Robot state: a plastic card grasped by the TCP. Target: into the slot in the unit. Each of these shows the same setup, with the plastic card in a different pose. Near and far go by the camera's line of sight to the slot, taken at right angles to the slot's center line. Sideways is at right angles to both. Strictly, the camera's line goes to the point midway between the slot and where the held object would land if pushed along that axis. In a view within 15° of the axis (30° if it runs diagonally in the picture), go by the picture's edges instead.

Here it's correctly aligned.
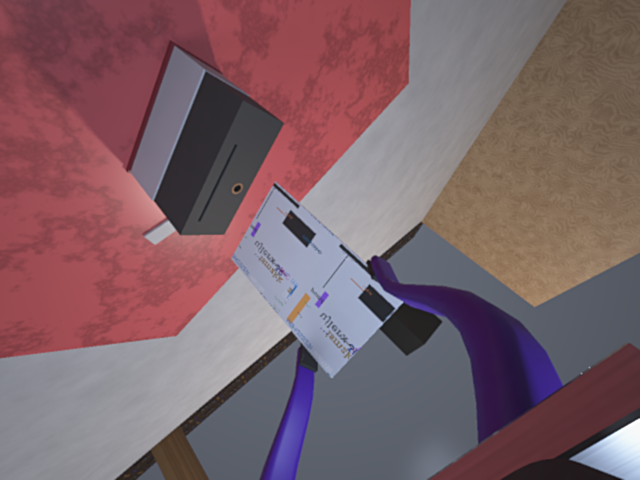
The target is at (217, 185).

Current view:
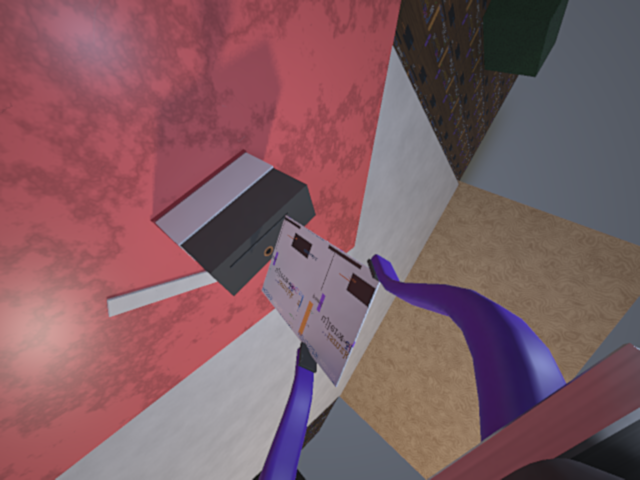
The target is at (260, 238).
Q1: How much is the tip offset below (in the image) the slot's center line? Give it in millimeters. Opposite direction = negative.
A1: 3
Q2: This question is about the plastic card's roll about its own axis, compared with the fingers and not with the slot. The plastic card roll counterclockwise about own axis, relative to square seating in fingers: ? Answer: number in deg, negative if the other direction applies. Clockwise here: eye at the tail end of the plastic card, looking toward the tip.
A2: 5.6

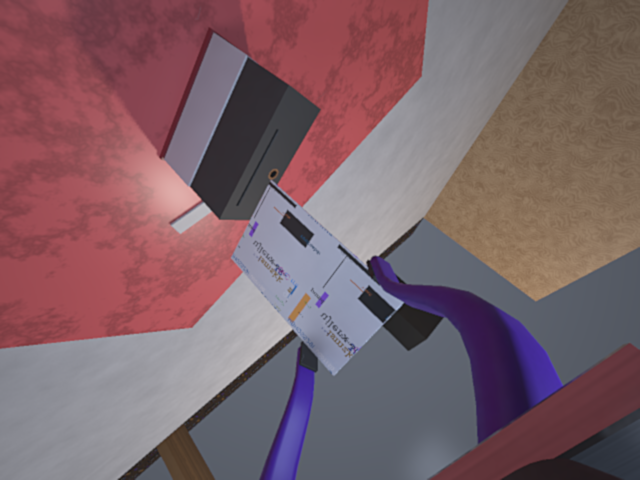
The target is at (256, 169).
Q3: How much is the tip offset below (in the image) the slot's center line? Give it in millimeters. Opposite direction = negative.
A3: 24
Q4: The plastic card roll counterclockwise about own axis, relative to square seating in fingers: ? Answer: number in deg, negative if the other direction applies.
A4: 3.9

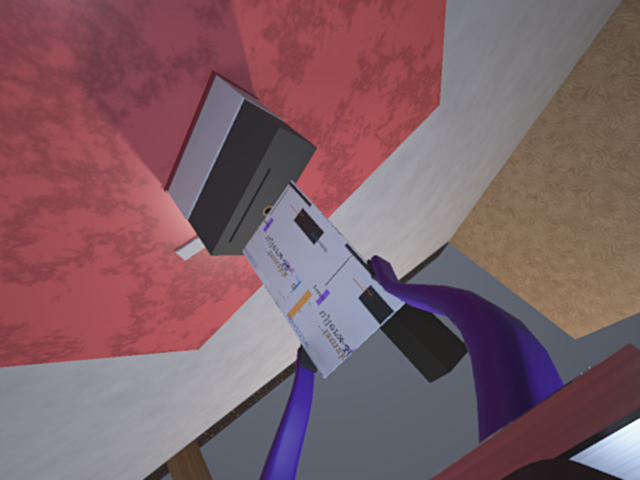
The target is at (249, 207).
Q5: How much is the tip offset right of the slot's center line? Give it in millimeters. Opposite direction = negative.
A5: 4
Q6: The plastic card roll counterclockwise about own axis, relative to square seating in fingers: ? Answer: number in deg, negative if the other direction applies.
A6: -2.5

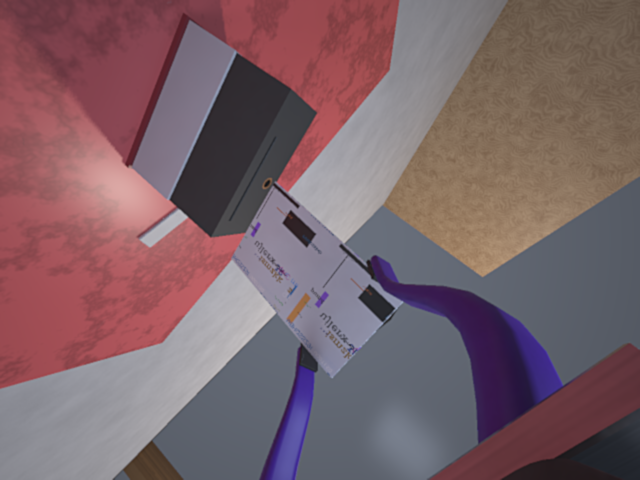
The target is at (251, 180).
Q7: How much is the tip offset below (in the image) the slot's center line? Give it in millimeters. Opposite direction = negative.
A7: 18
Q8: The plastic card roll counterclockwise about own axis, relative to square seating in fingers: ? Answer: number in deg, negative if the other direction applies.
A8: 0.0

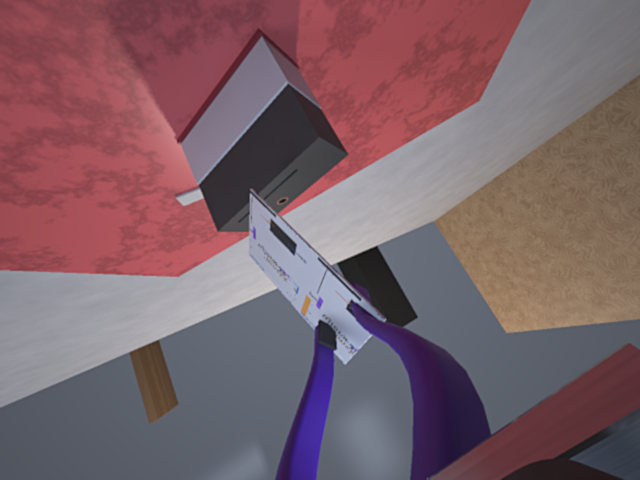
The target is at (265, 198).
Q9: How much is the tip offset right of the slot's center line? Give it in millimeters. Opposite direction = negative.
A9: -15
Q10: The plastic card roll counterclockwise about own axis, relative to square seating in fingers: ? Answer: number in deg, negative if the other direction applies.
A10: 30.7
